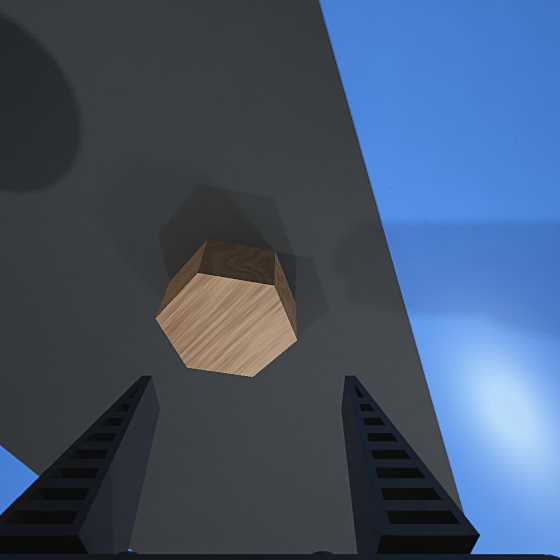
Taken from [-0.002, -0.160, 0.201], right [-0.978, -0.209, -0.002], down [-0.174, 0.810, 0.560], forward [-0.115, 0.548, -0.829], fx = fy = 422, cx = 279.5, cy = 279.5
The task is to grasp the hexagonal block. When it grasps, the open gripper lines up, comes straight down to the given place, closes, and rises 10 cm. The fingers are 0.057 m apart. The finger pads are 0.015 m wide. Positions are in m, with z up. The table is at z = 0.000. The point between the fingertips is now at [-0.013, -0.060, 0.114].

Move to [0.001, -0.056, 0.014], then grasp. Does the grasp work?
No.

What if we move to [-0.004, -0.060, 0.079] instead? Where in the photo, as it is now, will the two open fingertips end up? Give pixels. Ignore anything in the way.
[155, 314] and [308, 314]

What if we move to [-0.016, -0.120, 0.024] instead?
[223, 119] and [364, 119]
